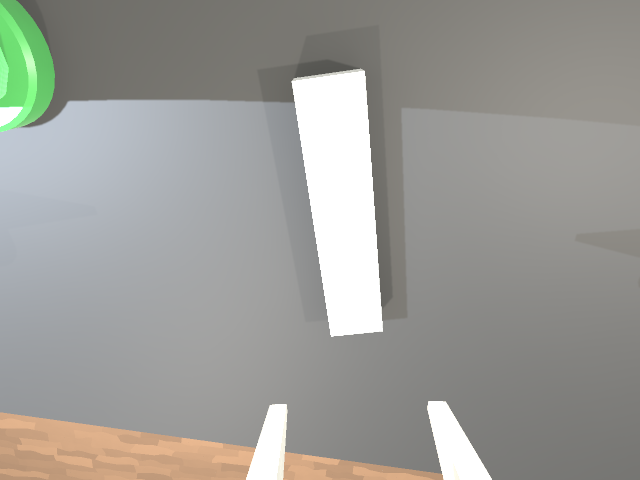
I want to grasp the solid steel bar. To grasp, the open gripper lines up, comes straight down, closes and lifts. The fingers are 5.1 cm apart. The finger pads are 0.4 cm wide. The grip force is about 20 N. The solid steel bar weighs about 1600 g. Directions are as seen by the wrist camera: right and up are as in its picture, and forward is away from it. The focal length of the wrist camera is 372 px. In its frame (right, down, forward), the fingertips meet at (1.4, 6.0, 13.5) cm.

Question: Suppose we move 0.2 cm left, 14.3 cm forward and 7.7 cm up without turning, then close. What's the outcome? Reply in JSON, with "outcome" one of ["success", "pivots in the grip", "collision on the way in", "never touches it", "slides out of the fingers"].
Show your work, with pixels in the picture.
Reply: Open fingertips: (301, 217) and (369, 216)
Their height above the table: 0.8 cm
Way in: a finger hits the solid steel bar at (375, 222).
Answer: {"outcome": "collision on the way in"}
